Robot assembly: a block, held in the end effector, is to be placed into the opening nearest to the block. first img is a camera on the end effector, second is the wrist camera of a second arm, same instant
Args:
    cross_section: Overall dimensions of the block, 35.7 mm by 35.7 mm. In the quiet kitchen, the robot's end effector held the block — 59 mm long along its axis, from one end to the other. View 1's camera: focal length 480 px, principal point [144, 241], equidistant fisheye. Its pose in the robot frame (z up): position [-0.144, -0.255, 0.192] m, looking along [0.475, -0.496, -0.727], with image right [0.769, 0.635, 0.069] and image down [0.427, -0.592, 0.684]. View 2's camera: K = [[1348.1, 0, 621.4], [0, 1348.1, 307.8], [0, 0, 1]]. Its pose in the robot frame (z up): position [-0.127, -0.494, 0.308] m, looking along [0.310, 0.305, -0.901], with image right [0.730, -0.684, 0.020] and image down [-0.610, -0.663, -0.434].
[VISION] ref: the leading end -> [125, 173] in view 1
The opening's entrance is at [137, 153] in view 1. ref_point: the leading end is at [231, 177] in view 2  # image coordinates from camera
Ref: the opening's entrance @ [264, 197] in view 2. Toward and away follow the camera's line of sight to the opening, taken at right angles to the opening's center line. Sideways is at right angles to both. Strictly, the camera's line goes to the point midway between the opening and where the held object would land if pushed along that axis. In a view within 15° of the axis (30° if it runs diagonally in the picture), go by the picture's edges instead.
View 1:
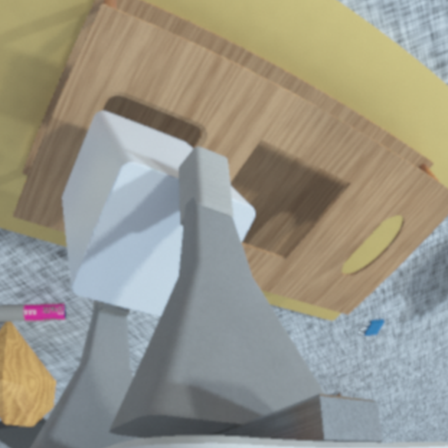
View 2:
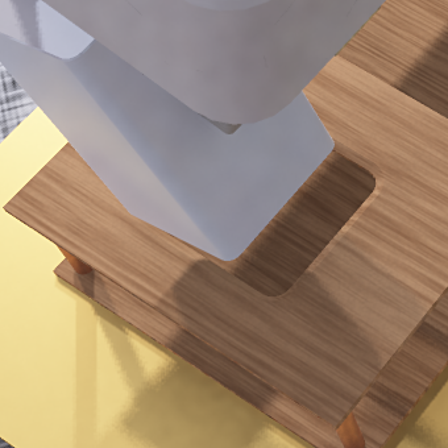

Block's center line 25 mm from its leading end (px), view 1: [138, 199]
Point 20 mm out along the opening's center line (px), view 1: [140, 184]
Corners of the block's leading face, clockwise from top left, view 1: [97, 108], [191, 144], [151, 231], [59, 202]
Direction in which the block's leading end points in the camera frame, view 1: [-0.19, -0.45, 0.87]
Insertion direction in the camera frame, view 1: [-0.07, -0.68, 0.73]
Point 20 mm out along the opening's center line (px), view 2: [244, 150]
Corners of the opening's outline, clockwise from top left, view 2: [253, 99], [382, 177], [276, 301], [144, 217]
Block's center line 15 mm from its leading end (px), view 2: [197, 131]
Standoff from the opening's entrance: 16.3 mm
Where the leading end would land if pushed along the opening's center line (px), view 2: [248, 214]
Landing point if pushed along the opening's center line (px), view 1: [124, 148]

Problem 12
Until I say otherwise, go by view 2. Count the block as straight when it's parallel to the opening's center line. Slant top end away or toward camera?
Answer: toward

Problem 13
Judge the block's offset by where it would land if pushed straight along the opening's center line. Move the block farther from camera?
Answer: Yes

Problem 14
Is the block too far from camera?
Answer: No

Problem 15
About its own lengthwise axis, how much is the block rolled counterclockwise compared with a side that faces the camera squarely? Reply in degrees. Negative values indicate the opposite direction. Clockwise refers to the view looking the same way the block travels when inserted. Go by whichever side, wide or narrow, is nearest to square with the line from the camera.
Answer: 21

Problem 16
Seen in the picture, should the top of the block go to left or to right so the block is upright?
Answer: right

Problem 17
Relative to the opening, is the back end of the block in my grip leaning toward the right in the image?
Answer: No

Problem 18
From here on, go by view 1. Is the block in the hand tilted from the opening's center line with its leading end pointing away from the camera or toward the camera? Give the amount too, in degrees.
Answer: 16° away

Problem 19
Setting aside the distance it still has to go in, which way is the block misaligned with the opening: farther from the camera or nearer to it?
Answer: Nearer

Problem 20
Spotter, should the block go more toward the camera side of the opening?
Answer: No
